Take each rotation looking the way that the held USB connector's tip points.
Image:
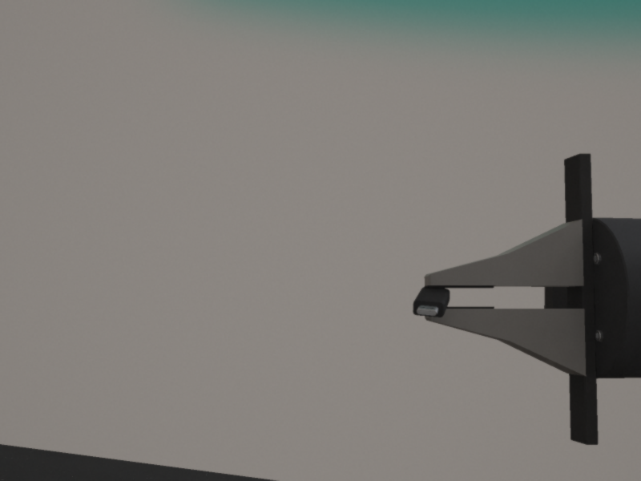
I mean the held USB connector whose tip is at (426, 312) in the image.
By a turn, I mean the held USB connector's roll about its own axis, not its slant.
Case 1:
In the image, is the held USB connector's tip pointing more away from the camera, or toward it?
toward
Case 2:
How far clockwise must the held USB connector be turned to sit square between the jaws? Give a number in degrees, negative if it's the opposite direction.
5
